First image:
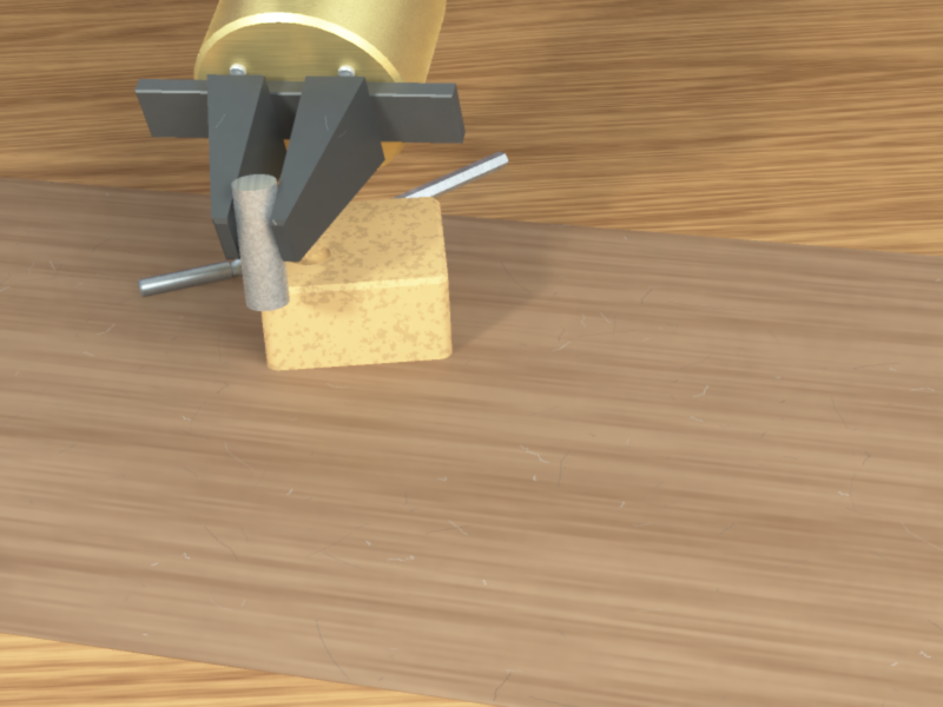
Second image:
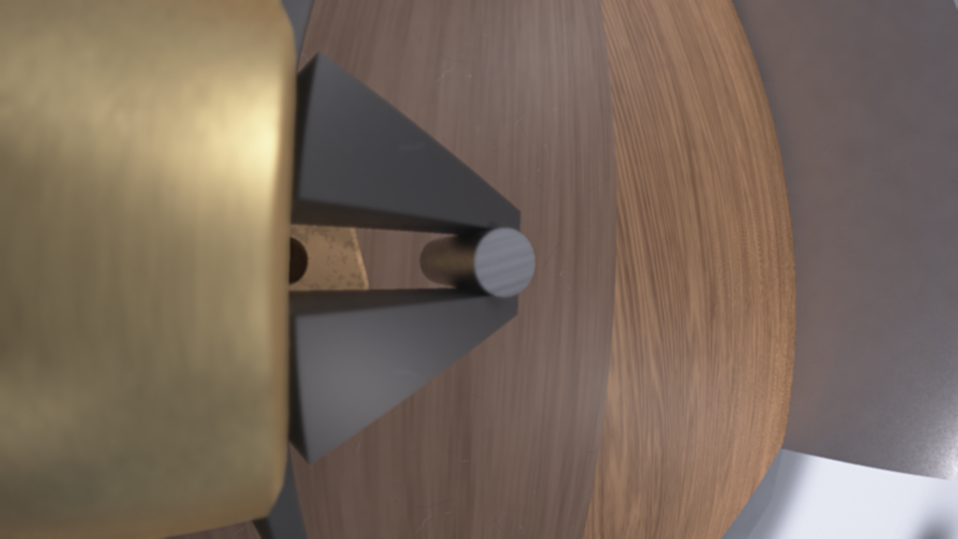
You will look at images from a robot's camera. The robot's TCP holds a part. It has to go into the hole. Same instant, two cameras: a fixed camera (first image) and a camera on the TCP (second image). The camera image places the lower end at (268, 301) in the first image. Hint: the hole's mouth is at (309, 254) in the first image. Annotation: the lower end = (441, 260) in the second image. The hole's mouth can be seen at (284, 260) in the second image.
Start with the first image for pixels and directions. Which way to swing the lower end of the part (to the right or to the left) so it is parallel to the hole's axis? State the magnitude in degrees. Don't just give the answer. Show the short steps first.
Lower end at (268, 301)
30 mm back along its center line: (256, 206)
If it were straight, that would be at (257, 210)
The difference has a component of 0.7 px to the left
At about 3.53 px/mm, that's 0.7 / 3.53 = 0.2 mm
Its top leans asin(0.2 / 30) = 0° that way
So: 0°
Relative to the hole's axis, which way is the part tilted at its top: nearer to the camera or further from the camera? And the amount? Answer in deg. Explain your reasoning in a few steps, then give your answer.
Lower end at (268, 301)
30 mm back along its center line: (256, 206)
If it were straight, that would be at (257, 210)
The difference has a component of 4.0 px further from the camera
At about 1.57 px/mm, that's 4.0 / 1.57 = 2.5 mm
Its top leans asin(2.5 / 30) = 5° that way, so its lower end points nearer to the camera
So: 5° further
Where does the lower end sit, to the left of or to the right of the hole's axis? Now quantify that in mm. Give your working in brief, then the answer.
Lower end at (268, 301), hole at (309, 254)
Gap along the axis ≈ 7.5 mm
Pushed straight in, it lands at (270, 323)
Its miss has a component of 45.9 px to the left
Scale that way ≈ 3.3 px/mm
Offset = 45.9 / 3.3 = 13.9 mm
So: 13.9 mm left
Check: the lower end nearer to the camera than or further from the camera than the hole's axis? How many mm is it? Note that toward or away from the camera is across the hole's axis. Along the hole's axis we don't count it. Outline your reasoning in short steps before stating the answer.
Lower end at (268, 301), hole at (309, 254)
Gap along the axis ≈ 7.5 mm
Pushed straight in, it lands at (270, 323)
Its miss has a component of 64.5 px nearer to the camera
Scale that way ≈ 1.59 px/mm
Offset = 64.5 / 1.59 = 40.6 mm
So: 40.6 mm nearer
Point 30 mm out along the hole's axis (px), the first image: (301, 168)
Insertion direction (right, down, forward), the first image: [0.04, 0.85, 0.52]
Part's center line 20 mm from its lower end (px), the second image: (469, 261)
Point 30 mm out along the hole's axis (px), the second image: (281, 256)
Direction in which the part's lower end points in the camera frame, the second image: [-0.41, -0.03, 0.91]
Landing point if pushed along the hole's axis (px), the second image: (431, 261)
